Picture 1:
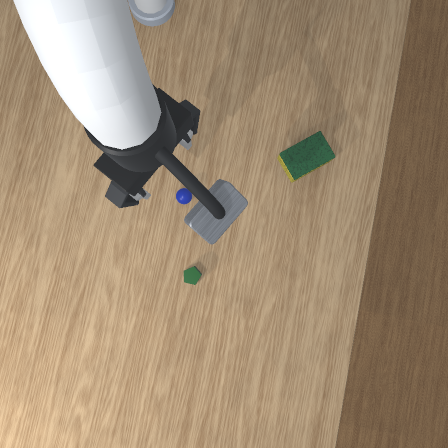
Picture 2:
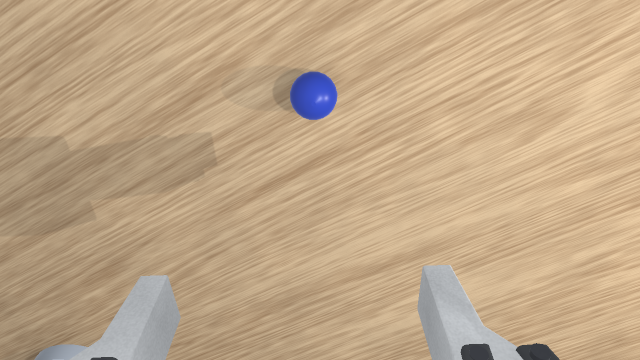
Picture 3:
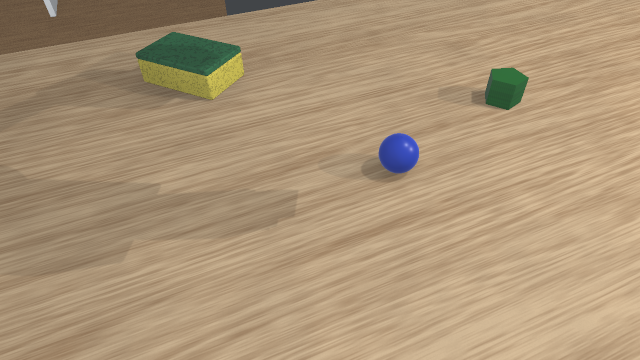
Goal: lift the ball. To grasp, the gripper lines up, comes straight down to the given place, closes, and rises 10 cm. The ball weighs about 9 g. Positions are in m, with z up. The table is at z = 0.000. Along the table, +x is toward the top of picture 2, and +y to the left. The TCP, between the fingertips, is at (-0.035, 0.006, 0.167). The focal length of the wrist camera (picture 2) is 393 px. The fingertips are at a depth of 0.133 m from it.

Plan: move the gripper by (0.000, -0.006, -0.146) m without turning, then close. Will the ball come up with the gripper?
No.

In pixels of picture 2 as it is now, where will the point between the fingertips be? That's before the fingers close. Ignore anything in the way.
(314, 125)

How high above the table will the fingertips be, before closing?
0.021 m
